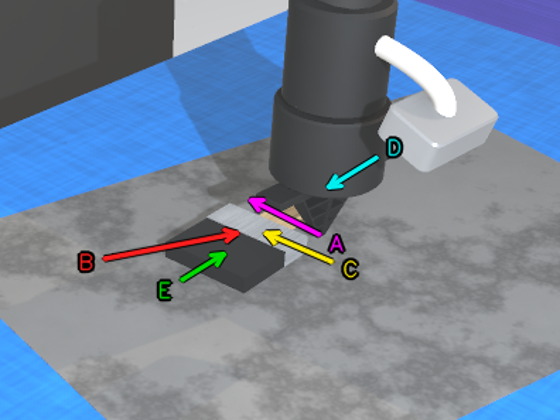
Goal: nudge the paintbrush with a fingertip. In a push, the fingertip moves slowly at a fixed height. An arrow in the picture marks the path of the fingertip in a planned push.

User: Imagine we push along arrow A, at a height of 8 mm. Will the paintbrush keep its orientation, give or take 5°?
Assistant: No
